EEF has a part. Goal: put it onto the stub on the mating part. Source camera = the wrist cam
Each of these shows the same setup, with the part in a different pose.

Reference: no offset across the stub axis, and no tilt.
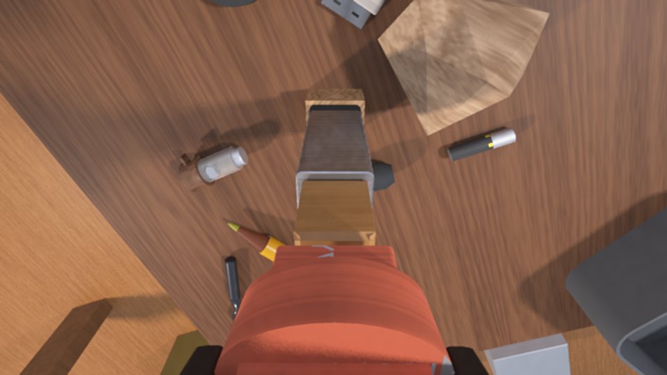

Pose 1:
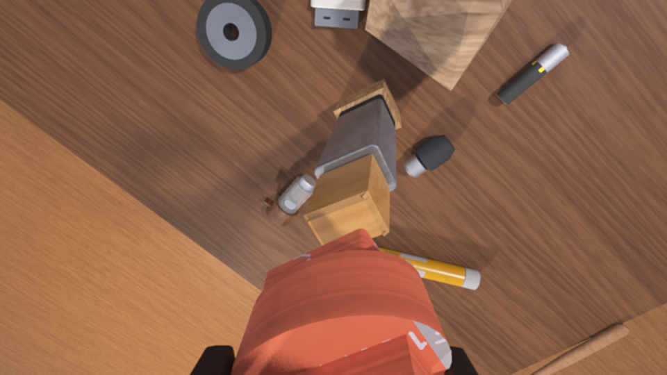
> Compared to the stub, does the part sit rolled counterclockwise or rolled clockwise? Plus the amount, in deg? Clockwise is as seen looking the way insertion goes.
counterclockwise, 3°
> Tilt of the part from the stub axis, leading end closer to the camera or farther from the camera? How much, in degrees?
closer, 1°
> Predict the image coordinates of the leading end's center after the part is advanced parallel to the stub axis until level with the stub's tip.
(344, 233)

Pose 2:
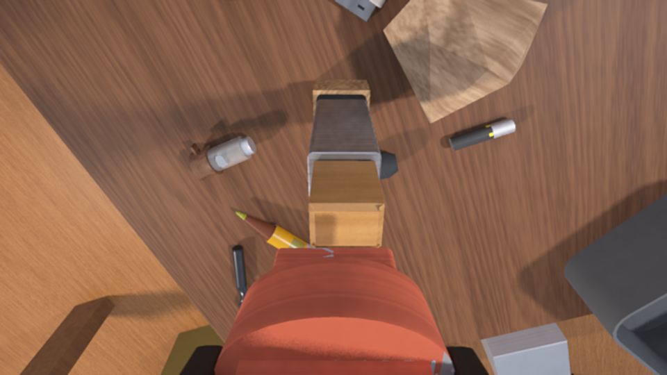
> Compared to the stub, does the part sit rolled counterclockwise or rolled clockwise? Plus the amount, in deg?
0°
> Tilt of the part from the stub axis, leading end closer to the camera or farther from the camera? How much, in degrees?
farther, 3°
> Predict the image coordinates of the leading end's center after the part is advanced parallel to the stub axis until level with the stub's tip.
(334, 239)

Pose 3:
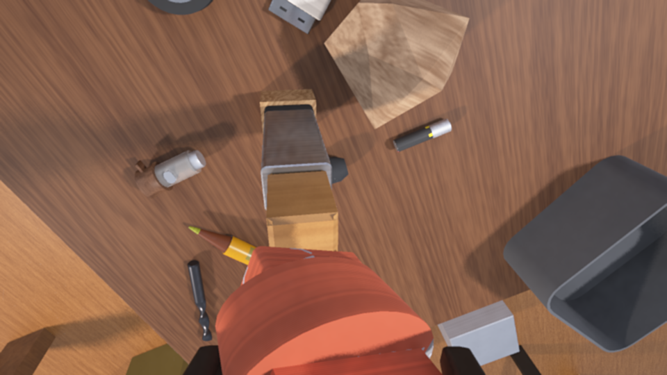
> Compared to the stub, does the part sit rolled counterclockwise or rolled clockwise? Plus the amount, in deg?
clockwise, 24°
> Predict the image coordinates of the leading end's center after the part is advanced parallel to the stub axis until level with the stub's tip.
(290, 230)

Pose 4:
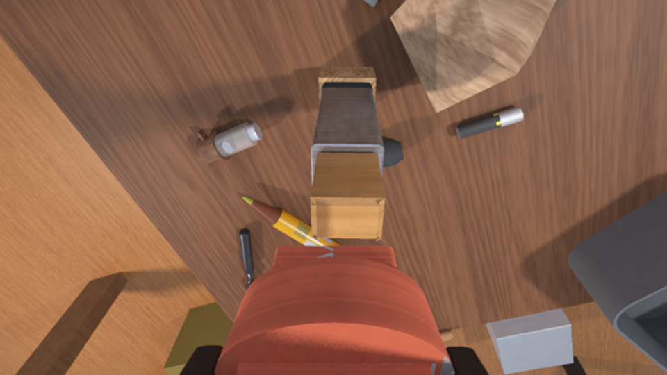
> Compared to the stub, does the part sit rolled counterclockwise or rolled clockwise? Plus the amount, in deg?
0°
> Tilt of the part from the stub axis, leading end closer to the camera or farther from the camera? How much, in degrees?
farther, 3°
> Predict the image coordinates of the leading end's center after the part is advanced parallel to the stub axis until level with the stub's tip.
(336, 226)

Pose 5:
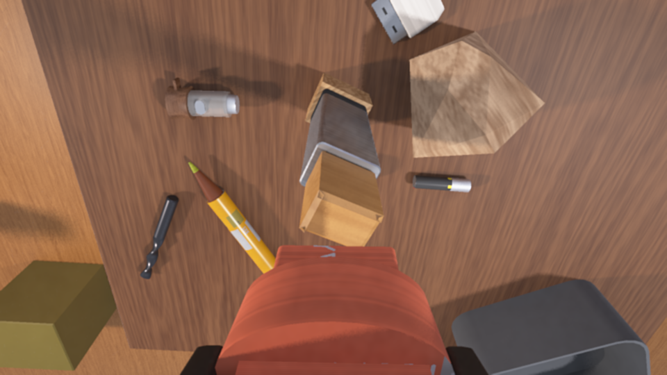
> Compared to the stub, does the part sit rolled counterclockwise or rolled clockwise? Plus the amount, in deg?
counterclockwise, 25°
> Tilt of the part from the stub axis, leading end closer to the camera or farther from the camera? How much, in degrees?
farther, 1°
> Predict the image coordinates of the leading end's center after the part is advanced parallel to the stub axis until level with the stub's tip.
(336, 228)

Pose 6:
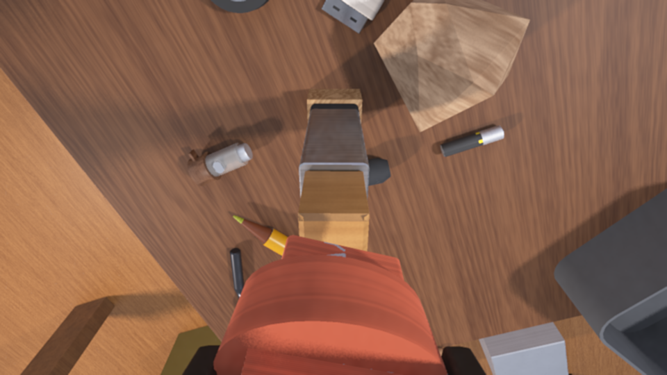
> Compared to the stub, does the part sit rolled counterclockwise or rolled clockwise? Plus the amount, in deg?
clockwise, 16°
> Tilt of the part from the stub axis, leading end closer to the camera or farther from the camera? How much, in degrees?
0°
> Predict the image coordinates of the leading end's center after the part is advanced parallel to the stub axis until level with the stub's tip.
(334, 227)

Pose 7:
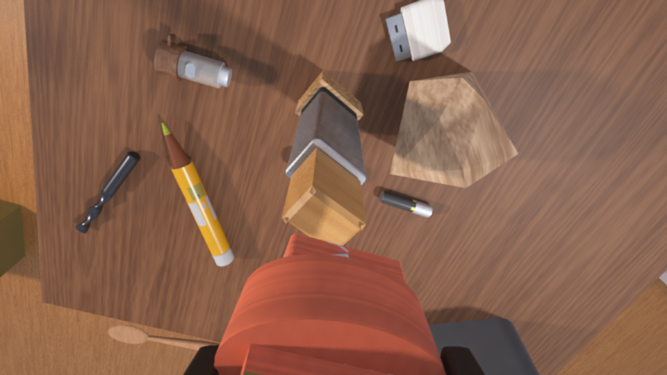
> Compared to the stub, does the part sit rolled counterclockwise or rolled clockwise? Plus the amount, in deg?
counterclockwise, 22°
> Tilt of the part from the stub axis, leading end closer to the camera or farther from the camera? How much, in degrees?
0°
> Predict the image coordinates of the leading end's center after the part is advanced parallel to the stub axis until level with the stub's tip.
(334, 225)
